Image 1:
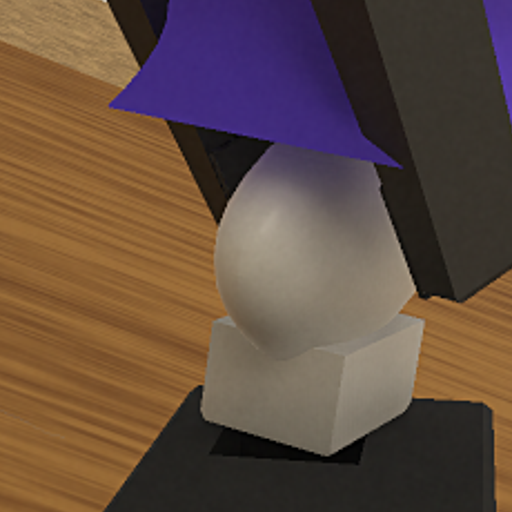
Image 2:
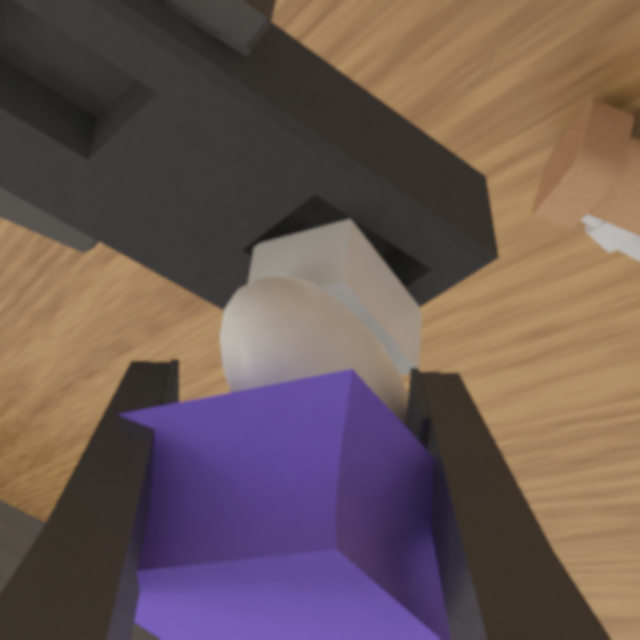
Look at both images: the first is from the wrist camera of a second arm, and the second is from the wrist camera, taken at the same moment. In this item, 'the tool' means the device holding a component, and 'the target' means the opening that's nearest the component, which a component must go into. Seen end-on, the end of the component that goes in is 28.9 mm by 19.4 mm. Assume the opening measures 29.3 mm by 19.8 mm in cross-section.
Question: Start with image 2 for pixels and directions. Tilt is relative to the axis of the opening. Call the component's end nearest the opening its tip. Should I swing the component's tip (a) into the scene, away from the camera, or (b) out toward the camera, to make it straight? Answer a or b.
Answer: a
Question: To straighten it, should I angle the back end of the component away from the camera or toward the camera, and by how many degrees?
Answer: Toward the camera, 4 degrees
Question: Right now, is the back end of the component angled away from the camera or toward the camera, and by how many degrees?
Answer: Away from the camera, 4 degrees
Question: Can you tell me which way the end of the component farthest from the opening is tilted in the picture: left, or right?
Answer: Left
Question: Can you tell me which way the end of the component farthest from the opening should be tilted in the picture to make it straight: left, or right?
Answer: Right
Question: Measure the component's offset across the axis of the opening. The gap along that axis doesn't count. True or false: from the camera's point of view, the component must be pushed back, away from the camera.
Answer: False
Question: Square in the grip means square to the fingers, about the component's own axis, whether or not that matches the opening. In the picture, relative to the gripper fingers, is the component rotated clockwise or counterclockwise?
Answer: It's rotated counterclockwise.
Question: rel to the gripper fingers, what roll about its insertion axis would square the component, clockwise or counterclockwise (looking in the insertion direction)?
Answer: clockwise
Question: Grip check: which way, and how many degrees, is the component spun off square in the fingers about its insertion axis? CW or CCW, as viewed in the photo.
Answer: CCW 32°
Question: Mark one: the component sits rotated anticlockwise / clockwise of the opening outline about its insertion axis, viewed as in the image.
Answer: clockwise
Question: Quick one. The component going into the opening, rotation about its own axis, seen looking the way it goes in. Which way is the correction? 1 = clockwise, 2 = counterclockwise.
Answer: 2
